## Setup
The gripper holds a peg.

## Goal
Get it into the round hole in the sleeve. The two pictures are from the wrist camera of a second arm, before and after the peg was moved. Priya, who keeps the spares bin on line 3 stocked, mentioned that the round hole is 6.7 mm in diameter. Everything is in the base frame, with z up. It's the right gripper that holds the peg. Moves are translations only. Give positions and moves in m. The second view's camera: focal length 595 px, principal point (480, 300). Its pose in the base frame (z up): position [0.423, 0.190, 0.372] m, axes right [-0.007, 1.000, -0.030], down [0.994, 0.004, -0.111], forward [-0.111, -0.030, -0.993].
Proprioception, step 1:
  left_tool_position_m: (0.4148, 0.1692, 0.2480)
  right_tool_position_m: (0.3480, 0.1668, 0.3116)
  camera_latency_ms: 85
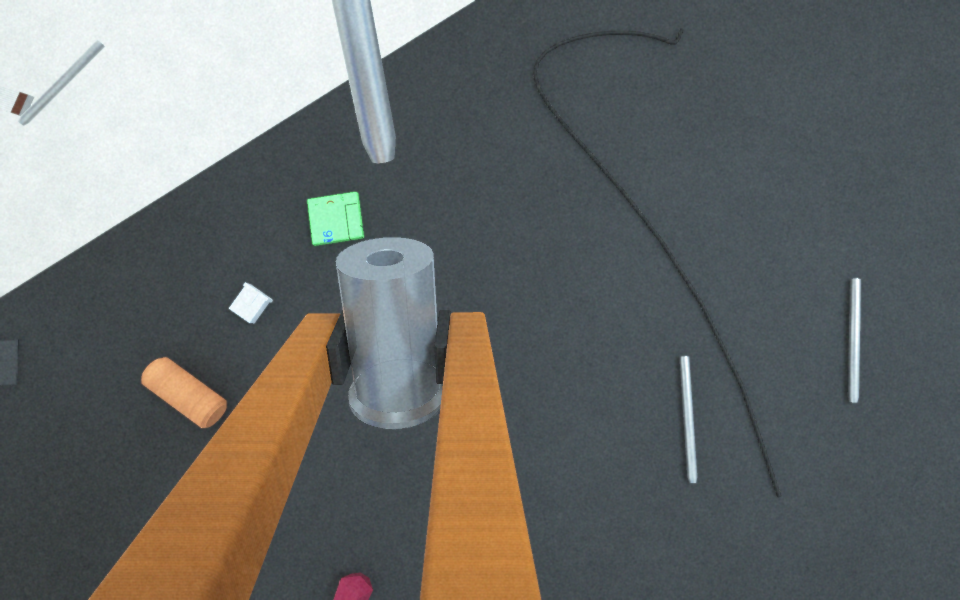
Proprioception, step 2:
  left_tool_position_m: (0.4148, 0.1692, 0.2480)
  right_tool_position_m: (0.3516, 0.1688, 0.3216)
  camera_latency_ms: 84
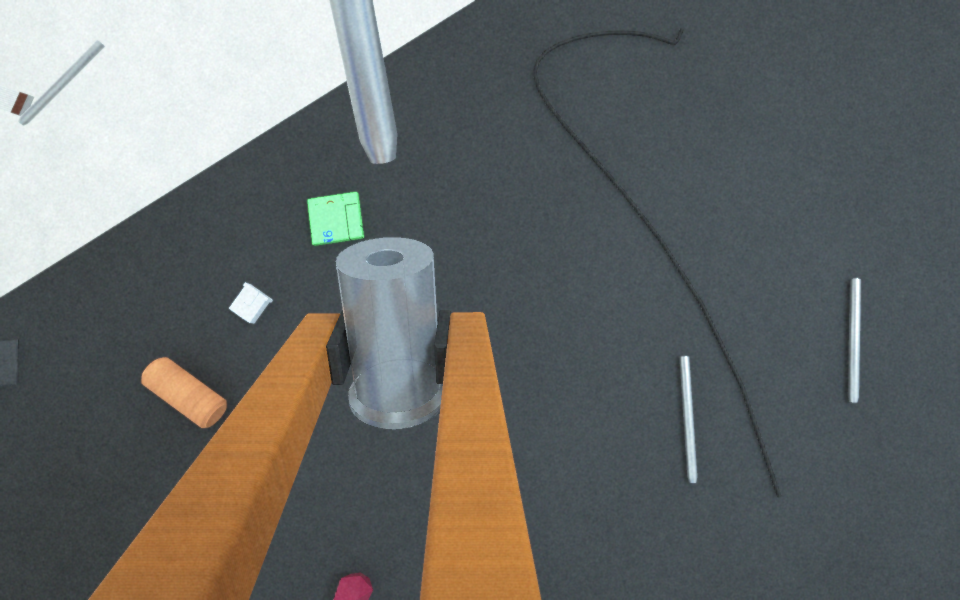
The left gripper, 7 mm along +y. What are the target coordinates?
(0.4148, 0.1762, 0.2480)
